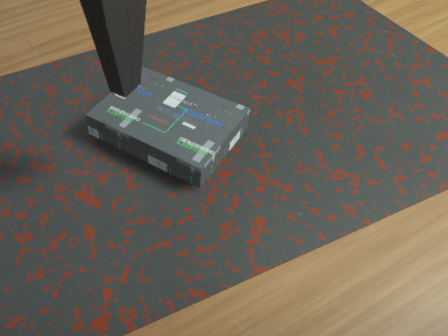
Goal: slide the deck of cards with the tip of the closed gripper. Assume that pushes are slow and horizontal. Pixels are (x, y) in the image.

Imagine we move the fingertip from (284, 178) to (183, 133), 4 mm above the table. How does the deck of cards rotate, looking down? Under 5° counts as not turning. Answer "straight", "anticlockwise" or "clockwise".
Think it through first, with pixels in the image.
In the image, it goes mostly left.
The center of mass is at (167, 121). Projected to the push's height, it's at (167, 126).
The push's line passes through the center of mass.
Pushing left, through the center of mass, slides it with almost no turn.
Answer: straight
